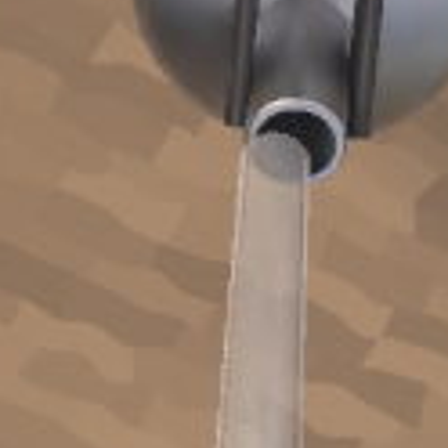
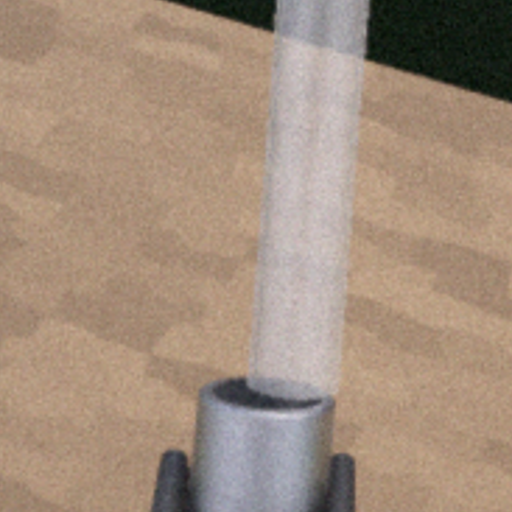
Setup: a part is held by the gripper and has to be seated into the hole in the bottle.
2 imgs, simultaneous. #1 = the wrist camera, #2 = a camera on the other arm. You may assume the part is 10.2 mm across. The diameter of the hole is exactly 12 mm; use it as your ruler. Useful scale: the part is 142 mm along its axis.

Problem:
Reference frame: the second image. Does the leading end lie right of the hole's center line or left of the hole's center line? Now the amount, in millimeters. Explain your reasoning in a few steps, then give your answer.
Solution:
Leading end at (293, 386), hole at (267, 394)
Gap along the axis ≈ 0.3 mm
Pushed straight in, it lands at (292, 388)
Its miss has a component of 24.5 px right
Scale that way ≈ 9.07 px/mm
Offset = 24.5 / 9.07 = 2.7 mm
Final answer: right, 2.7 mm
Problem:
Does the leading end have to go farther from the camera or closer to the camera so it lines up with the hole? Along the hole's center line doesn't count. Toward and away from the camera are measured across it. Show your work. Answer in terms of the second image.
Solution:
The second image: leading end at (293, 386), hole at (267, 394)
The first image: leading end at (275, 161), hole at (295, 144)
Let g be the gap along the axis, d the offset away from the second image's camera, and s the offset to the right in the second image
s ≈ 2.7 mm
In the second image it looks 1.1 mm out along the axis: 0.97 g + 0.26 d = 1.1
In the first image it looks 2.7 mm out along the axis: 0.56 g + 0.83 d - 0.02 s = 2.7
Solving: g = 0.3 mm, d = 3.1 mm
Final answer: closer
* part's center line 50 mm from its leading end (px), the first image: (262, 387)
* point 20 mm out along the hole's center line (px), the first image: (289, 226)
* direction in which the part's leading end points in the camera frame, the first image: [0.00, -0.68, 0.73]
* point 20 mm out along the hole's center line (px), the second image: (285, 211)
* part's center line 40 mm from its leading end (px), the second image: (320, 28)
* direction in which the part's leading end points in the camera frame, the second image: [-0.08, 1.00, 0.00]
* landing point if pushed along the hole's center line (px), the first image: (275, 160)
